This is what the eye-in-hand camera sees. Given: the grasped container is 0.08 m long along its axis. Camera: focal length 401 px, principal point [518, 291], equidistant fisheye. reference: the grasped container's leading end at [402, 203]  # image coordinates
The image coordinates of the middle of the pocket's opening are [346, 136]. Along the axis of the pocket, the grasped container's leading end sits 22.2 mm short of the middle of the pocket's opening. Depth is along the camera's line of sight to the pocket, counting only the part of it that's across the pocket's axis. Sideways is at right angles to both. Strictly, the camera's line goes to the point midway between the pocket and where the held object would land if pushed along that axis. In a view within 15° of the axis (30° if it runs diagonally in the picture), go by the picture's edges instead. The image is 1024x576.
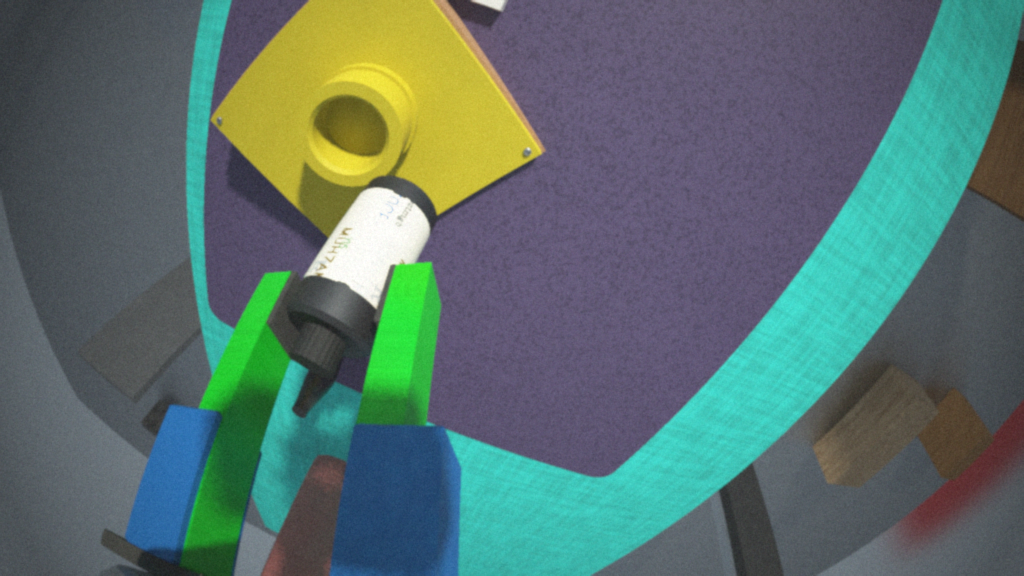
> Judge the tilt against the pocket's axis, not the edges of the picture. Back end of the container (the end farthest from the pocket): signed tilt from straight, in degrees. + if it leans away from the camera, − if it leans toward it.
20°
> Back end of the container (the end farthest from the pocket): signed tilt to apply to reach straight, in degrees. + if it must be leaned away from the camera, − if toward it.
-20°
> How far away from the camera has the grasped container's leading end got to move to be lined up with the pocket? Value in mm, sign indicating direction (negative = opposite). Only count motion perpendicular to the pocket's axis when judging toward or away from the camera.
-2.6
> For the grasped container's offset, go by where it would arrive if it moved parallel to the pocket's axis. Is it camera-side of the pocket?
No.
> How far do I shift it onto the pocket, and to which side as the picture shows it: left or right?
37.9 mm to the left
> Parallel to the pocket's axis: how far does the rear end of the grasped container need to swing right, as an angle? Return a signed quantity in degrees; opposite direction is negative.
6
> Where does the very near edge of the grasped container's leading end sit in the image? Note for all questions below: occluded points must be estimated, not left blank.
[415, 184]
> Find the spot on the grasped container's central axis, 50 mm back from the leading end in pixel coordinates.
[347, 295]
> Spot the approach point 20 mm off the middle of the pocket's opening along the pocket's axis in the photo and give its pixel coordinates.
[331, 154]
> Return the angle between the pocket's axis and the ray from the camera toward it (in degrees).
29°
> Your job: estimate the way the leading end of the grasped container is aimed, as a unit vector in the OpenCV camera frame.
[0.26, -0.80, 0.55]
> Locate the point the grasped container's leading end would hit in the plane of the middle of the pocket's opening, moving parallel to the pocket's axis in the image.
[411, 179]
